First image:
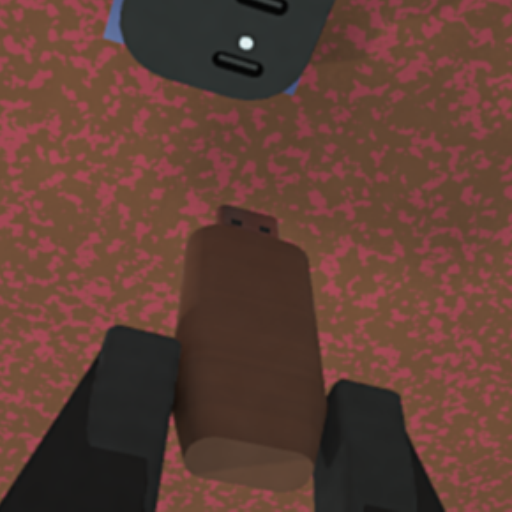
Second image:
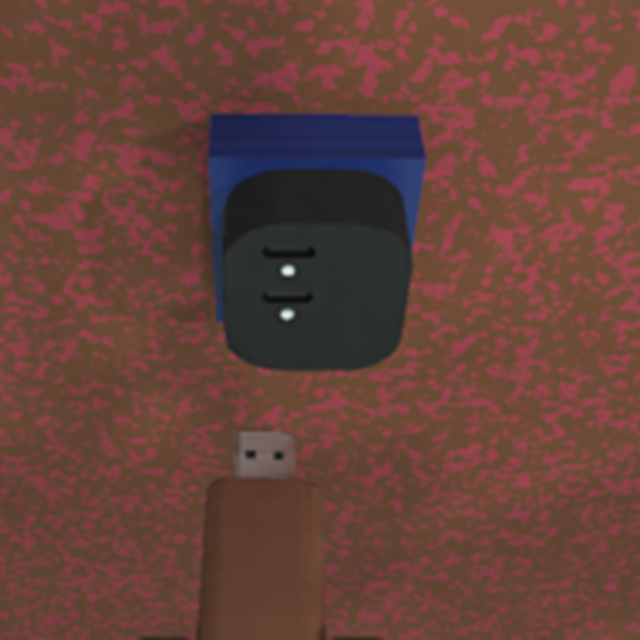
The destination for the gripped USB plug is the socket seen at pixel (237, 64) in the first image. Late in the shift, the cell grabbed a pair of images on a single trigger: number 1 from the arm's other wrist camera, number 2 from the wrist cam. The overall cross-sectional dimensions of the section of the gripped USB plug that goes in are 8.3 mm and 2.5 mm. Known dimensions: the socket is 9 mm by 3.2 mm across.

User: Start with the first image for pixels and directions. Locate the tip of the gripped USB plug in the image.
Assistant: [247, 217]

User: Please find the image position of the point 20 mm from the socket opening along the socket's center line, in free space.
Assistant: [231, 131]

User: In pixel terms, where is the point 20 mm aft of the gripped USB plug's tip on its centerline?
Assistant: [248, 342]

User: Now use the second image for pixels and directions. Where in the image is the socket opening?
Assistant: [288, 252]

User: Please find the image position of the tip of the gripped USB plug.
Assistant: [265, 434]

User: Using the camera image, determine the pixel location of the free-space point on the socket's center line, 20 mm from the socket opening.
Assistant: [291, 362]

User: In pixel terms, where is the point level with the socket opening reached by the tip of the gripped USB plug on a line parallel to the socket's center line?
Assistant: [265, 239]

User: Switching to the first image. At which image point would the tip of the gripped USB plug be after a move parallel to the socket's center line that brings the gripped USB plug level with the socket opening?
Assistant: [253, 87]

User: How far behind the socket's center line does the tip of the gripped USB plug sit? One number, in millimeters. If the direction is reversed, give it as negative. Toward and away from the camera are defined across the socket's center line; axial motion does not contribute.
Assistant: +4.2

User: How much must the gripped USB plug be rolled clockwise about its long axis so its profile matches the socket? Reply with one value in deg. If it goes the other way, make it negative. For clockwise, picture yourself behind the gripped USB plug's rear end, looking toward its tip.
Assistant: 0

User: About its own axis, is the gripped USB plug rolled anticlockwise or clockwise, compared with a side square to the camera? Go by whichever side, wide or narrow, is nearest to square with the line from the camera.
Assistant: Clockwise

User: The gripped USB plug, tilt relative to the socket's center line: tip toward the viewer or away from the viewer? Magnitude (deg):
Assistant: 3° away

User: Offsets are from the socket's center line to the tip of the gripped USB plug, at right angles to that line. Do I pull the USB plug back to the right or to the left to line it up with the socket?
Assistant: left

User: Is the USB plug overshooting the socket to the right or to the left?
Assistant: right

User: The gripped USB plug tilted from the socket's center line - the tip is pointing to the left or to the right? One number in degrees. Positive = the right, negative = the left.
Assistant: -2

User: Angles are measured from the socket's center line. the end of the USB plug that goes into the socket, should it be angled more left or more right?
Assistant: right

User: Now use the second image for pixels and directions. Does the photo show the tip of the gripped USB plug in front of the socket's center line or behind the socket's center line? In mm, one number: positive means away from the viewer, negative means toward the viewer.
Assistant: -3.4

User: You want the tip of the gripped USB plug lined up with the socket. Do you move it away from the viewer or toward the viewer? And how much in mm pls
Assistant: 3.4 mm away
